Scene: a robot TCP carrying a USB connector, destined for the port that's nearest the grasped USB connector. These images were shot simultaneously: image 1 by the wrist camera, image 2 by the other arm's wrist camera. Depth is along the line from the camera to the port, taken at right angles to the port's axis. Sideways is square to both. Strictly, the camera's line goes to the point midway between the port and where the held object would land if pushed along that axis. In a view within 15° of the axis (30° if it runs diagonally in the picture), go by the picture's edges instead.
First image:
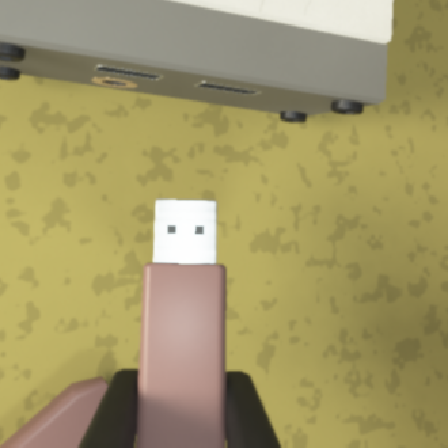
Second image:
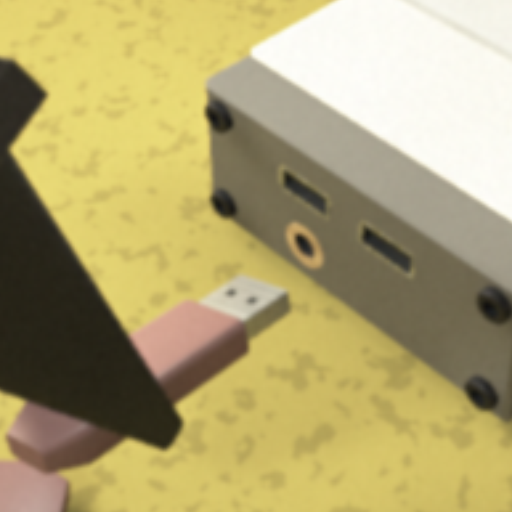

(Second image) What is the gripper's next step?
Tilt the USB connector's rear end 7.1 degrees away from the camera, pivoting on its leading end. Roll it 18.3 degrees clockwise, as seen from its rear end. Move the USB connector 6.5 mm down in the image and 2.9 mm toward the camera. Then guide it straight in.
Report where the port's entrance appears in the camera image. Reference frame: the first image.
(227, 88)
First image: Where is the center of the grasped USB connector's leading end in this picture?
(186, 200)
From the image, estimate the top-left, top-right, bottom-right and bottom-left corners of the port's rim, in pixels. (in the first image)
(195, 85), (204, 82), (260, 91), (250, 94)
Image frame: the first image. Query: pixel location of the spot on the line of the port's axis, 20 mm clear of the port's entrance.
(219, 184)
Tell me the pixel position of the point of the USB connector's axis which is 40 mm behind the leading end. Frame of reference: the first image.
(181, 426)
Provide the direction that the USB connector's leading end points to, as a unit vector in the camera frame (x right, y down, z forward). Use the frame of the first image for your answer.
[0.02, -0.96, 0.28]
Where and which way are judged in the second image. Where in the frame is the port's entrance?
(386, 249)
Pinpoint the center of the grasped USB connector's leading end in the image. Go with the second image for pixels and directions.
(266, 292)
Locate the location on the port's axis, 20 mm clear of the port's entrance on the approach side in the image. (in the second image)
(310, 306)
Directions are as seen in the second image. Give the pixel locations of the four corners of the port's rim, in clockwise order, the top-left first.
(362, 222), (412, 256), (411, 276), (361, 241)
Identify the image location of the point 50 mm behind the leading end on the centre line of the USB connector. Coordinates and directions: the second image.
(36, 446)
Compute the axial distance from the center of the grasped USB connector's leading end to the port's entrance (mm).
23.9 mm
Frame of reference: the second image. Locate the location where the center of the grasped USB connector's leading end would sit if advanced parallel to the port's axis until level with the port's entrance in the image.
(359, 225)
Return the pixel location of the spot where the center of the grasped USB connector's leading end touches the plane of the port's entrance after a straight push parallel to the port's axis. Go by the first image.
(198, 83)
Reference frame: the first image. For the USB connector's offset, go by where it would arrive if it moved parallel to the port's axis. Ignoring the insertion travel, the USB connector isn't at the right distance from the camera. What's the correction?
Move it farther from the camera.
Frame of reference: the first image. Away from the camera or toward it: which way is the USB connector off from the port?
toward
